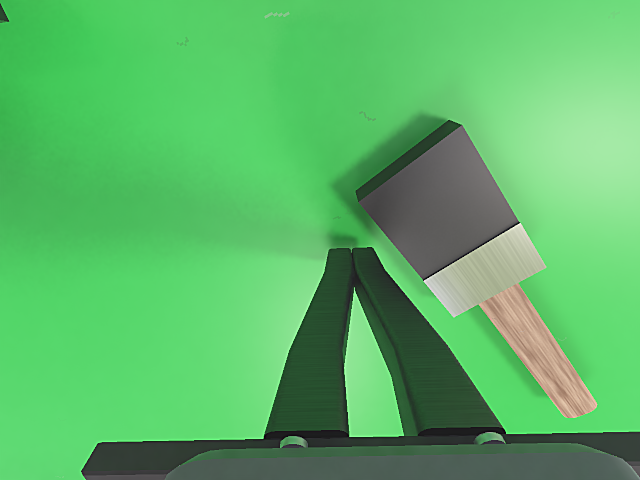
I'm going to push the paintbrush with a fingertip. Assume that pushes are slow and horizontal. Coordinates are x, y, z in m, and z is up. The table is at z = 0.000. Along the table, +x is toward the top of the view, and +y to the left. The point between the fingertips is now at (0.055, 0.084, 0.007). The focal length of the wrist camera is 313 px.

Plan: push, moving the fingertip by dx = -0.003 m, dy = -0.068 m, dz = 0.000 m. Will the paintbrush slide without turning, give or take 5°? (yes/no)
no

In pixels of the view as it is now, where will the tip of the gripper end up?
(509, 265)

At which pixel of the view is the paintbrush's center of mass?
(493, 288)

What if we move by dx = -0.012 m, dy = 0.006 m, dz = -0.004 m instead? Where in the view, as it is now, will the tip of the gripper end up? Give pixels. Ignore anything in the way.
(336, 277)

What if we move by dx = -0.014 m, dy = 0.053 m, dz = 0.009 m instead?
(225, 298)

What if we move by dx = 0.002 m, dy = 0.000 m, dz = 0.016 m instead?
(355, 278)
